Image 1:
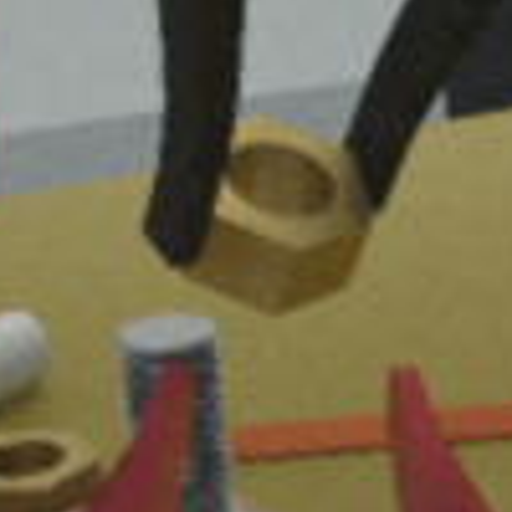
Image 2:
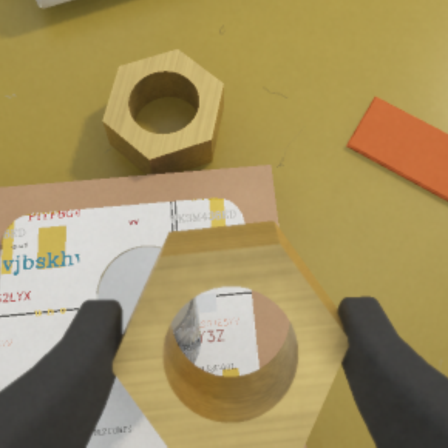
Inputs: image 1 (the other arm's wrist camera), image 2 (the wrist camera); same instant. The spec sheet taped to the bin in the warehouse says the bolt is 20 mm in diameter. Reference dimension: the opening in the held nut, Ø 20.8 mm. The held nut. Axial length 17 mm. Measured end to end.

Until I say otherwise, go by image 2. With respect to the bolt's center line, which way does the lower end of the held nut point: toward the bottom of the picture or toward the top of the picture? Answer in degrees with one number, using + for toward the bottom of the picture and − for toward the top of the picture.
-31
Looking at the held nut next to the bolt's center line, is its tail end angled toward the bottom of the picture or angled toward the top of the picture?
Down
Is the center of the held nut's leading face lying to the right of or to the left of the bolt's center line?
Right
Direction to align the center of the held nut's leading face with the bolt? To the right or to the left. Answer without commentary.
Left
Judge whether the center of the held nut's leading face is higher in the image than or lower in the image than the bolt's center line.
Lower
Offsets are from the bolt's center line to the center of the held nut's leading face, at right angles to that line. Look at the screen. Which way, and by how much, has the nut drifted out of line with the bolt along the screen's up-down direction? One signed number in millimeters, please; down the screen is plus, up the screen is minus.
+7 mm
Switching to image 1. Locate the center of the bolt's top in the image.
x=167, y=330
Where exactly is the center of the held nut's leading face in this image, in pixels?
x=257, y=248
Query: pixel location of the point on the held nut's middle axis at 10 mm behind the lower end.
x=270, y=208
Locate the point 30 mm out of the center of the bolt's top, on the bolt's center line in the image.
x=153, y=175
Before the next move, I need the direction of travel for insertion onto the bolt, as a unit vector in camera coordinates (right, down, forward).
[0.06, 0.93, 0.35]
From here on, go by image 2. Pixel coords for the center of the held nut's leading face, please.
x=230, y=316
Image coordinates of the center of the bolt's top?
x=145, y=292
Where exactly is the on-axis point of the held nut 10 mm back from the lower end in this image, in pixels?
x=230, y=337
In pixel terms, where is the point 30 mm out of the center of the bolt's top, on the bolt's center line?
x=128, y=248
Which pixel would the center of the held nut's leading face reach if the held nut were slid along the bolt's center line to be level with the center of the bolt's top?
x=230, y=332
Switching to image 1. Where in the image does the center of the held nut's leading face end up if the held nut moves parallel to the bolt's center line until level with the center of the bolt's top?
x=261, y=318
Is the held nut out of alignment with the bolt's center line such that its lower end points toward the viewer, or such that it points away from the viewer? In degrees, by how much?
Away, 27°
